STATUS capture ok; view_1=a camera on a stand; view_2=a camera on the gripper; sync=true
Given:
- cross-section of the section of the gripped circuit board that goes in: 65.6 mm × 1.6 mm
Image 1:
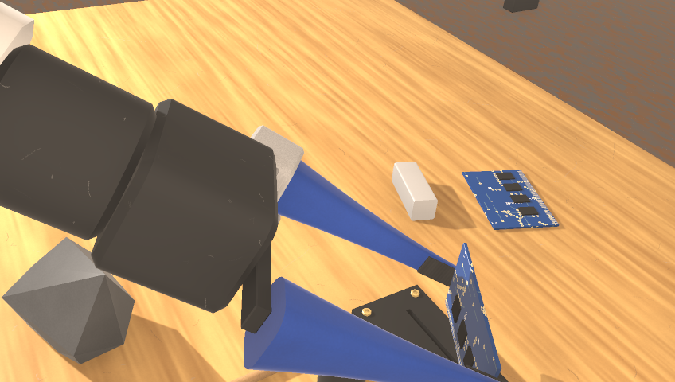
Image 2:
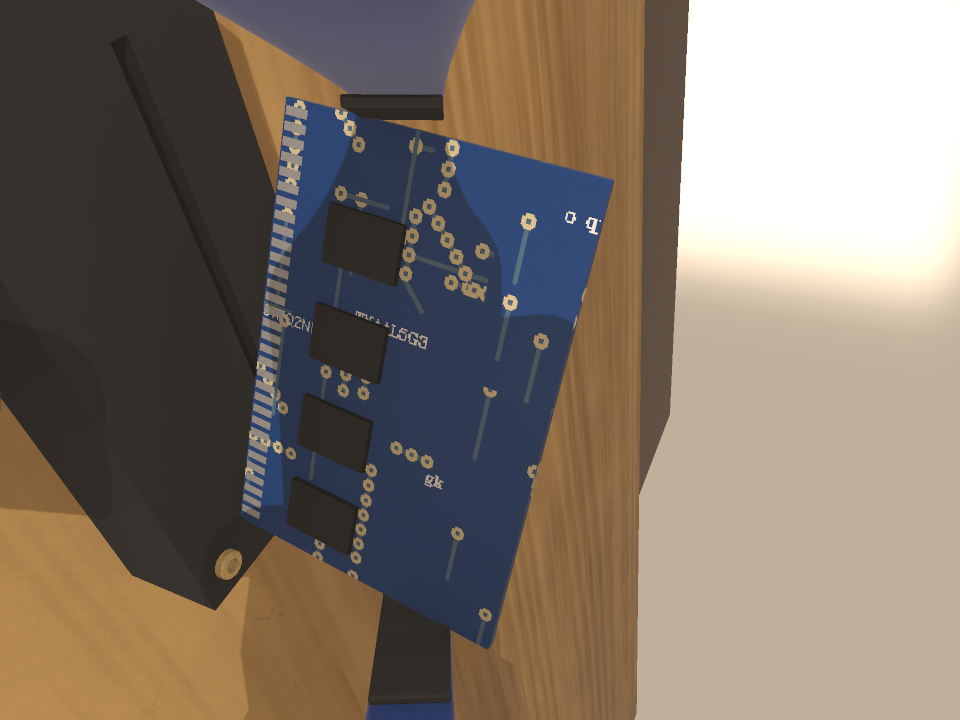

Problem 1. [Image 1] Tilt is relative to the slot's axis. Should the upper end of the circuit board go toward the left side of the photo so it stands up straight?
Yes
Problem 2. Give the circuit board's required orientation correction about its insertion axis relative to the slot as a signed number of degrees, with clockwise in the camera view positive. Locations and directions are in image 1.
-26°
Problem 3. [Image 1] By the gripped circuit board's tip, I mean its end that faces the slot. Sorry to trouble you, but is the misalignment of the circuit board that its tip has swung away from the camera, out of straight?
Yes
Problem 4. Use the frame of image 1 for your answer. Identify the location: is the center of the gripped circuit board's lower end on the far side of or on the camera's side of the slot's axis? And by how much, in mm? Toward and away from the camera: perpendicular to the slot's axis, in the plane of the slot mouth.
camera's side, 5 mm
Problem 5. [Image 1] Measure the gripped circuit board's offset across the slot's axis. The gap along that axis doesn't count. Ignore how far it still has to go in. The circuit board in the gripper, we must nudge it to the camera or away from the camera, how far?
Away from the camera, 5 mm.
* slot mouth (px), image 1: (447, 354)
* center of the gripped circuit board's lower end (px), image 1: (459, 358)
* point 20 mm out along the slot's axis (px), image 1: (454, 325)
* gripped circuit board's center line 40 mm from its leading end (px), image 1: (477, 308)
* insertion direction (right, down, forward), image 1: [-0.07, 0.81, 0.58]
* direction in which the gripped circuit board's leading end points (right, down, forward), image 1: [-0.07, 0.71, 0.70]
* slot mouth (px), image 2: (219, 277)
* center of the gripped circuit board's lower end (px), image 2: (263, 326)
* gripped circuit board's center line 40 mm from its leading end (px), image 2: (501, 423)
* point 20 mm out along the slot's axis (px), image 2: (333, 299)
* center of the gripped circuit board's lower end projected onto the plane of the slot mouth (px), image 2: (237, 320)
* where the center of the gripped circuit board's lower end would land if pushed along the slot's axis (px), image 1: (457, 365)
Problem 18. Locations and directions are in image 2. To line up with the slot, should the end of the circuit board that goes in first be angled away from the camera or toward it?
away
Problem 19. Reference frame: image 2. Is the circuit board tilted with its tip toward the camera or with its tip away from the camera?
It's tilted 2° with its tip toward the camera.
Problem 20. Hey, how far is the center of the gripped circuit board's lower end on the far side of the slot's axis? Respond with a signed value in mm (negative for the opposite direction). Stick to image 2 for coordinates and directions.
5
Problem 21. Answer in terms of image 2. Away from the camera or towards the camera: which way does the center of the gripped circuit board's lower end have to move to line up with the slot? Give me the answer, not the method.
towards
